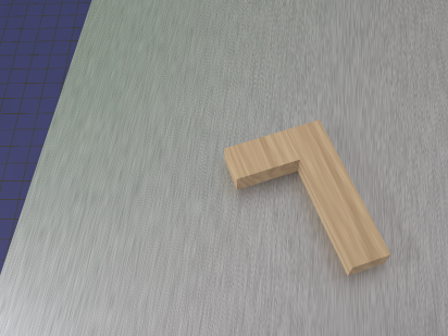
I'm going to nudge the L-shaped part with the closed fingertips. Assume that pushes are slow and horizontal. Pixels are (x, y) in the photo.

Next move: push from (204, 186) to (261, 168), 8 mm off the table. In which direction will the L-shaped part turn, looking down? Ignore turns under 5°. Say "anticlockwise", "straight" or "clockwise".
clockwise
